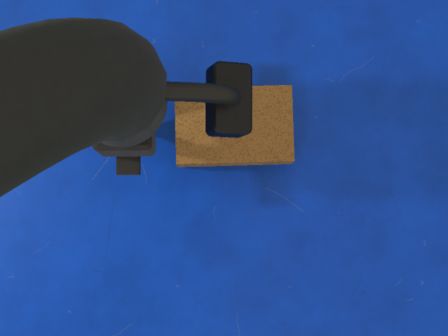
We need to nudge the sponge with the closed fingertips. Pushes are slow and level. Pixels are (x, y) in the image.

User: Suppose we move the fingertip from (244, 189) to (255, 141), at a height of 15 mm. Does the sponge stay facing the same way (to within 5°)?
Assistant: No.
